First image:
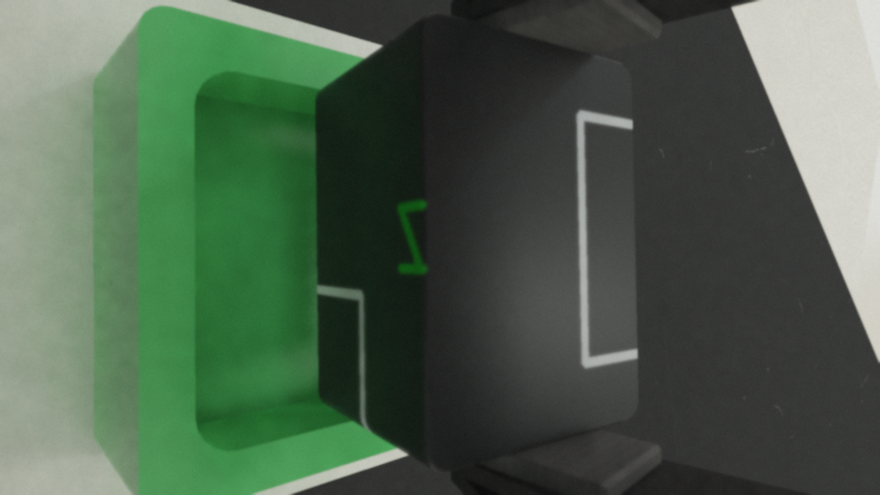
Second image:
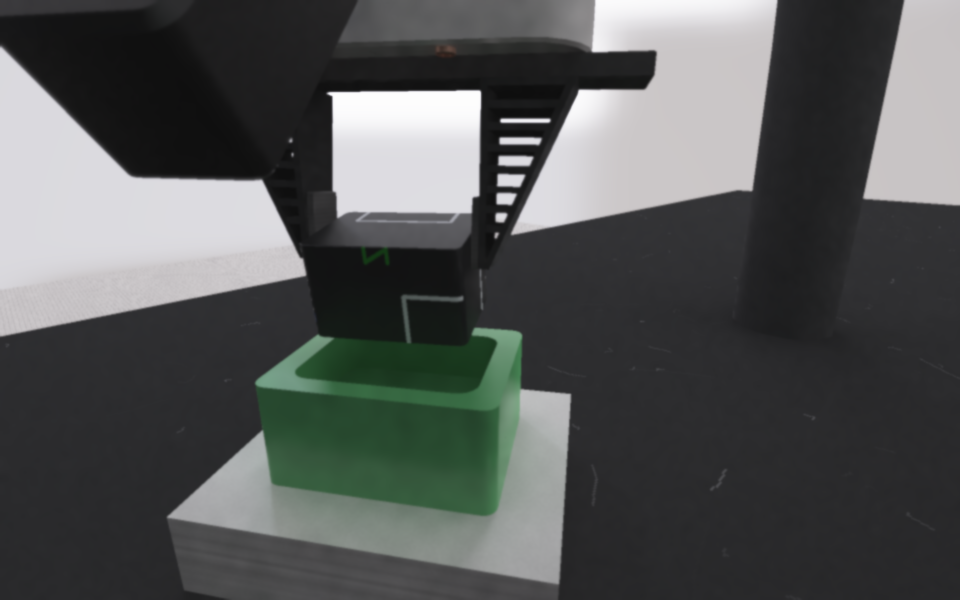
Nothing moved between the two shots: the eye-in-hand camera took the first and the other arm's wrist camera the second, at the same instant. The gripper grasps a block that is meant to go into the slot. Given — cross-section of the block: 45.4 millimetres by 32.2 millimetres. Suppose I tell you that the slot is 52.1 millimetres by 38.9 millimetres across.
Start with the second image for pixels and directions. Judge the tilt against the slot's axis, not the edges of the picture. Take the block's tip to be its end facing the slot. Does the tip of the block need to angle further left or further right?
Further left

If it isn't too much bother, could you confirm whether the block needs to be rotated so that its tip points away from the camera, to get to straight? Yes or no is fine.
No

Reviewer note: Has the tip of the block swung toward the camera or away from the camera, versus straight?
The tip has swung 7° away from the camera.

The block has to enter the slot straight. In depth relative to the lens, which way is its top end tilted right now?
Toward the lens

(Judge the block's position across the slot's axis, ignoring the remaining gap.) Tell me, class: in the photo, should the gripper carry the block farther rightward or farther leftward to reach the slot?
It should carry it farther leftward.

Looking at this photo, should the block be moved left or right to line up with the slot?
It should be moved left.

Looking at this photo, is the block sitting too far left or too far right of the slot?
It's sitting too far right.

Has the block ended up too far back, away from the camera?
Yes
